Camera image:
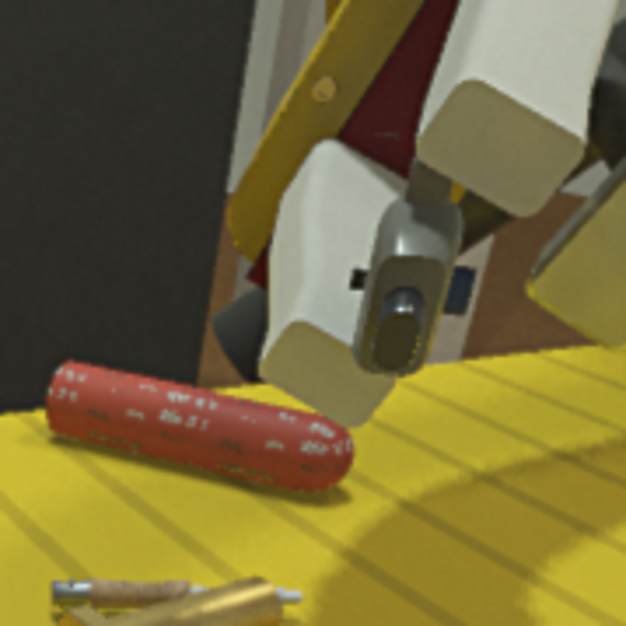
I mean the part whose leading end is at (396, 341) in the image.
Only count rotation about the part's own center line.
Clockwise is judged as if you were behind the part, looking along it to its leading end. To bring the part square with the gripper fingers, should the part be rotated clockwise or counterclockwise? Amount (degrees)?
24° counterclockwise

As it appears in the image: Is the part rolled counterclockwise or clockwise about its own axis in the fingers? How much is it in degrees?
24° counterclockwise

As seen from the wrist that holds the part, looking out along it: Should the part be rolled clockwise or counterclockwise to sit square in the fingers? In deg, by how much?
24° counterclockwise
